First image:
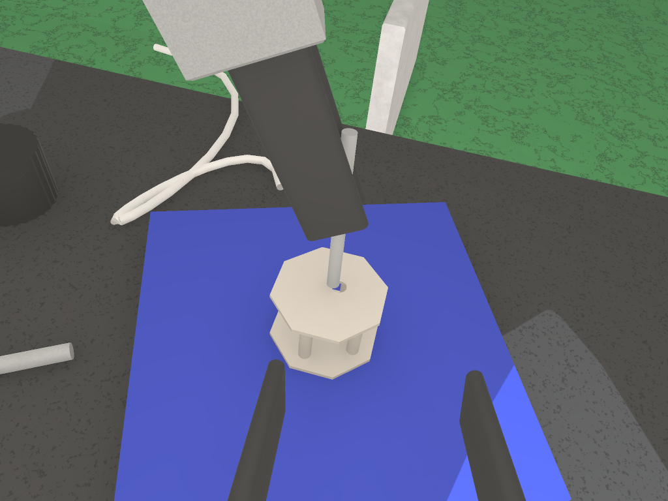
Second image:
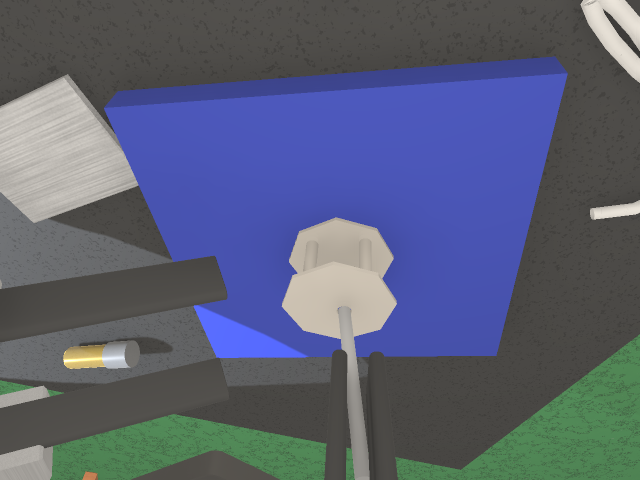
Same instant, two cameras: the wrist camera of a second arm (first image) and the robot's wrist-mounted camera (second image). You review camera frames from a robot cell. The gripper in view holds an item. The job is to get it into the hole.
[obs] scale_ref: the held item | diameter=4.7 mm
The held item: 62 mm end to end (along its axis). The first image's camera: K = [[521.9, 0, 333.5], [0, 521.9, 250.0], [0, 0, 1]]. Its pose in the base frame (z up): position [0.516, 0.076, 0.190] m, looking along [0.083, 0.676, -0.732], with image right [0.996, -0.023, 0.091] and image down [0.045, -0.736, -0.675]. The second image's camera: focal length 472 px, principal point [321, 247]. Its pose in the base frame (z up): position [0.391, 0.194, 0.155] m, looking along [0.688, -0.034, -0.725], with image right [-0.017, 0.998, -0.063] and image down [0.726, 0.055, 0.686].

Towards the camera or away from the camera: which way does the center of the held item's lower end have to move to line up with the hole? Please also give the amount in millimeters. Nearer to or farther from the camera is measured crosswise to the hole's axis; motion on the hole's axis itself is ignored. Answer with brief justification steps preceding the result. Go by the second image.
The second image: tip at [344, 310], hole at [344, 311]
The first image: tip at [333, 283], hole at [339, 286]
Let g be the gap along the axis, d the offset away from the second image's camera, and s the offset to the right in the second image
s ≈ 0.0 mm
In the second image it looks -0.4 mm out along the axis: 0.78 g + 0.63 d = -0.4
In the first image it looks -2.4 mm across the axis (right is positive): 0.98 d - 0.18 s = -2.4
Solving: g = 1.5 mm, d = -2.4 mm
Answer: Away, 2.4 mm
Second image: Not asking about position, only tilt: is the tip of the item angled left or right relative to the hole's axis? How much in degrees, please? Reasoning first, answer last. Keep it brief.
Tip at [344, 310]
50 mm back along its center line: [358, 438]
If it were straight, that would be at [339, 438]
The difference has a component of 19.0 px right
At about 3.3 px/mm, that's 19.0 / 3.3 = 5.8 mm
Its tail end leans asin(5.8 / 50) = 7° that way, so its tip points left
Answer: Left, 7°
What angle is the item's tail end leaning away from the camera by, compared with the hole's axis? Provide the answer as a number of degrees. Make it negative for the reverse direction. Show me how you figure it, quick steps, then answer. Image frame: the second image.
Tip at [344, 310]
50 mm back along its center line: [358, 438]
If it were straight, that would be at [339, 438]
The difference has a component of 0.4 px towards the camera
At about 1.48 px/mm, that's 0.4 / 1.48 = 0.3 mm
Its tail end leans asin(0.3 / 50) = 0° that way
Answer: 0
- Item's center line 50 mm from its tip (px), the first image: [345, 167]
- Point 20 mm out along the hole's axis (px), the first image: [344, 249]
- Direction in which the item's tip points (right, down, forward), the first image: [-0.08, 0.76, 0.65]
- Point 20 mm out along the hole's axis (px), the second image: [342, 355]
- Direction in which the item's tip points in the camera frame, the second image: [-0.05, -0.68, 0.73]
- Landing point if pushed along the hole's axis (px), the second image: [344, 307]
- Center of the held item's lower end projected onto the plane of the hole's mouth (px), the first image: [332, 286]
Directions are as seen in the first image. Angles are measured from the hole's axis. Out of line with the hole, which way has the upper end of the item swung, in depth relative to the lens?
Away from the lens
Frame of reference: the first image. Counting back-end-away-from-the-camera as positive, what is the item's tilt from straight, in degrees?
6 degrees
